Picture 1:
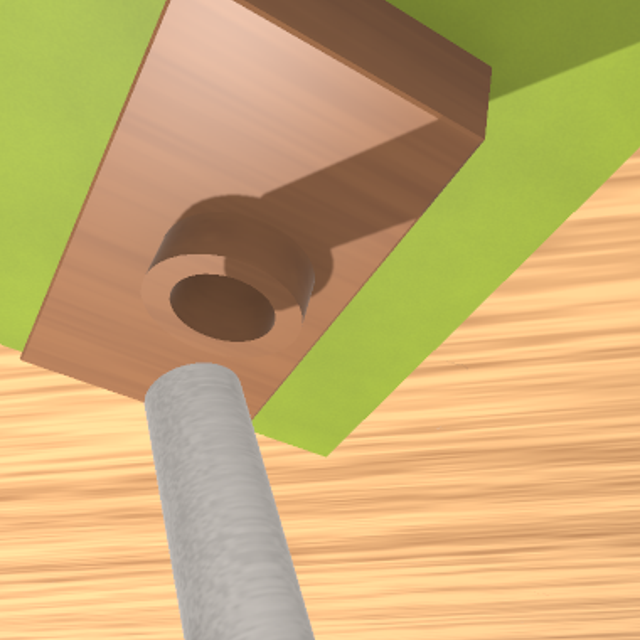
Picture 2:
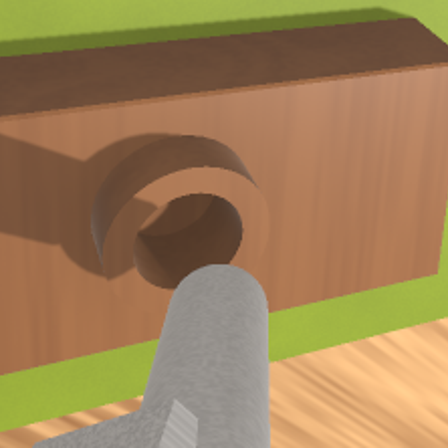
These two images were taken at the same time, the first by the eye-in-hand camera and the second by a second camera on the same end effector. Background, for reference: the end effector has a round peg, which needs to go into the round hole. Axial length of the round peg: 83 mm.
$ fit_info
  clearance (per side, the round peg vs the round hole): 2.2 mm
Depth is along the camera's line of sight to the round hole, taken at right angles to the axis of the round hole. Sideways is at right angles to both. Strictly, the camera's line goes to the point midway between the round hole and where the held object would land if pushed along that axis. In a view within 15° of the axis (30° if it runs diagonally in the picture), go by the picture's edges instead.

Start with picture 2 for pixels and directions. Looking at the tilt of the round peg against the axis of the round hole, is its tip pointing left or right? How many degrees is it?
Right, 10°
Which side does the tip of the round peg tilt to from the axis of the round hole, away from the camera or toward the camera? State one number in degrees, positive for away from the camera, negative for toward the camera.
26
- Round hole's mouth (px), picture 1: (223, 309)
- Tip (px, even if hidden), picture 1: (192, 389)
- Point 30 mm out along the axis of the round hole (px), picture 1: (176, 428)
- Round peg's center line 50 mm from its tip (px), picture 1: (244, 614)
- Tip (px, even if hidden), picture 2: (218, 309)
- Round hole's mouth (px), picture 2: (189, 242)
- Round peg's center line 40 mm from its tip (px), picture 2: (205, 412)
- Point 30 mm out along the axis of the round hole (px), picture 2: (234, 343)
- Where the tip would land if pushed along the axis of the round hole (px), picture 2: (188, 241)
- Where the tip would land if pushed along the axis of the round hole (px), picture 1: (223, 309)
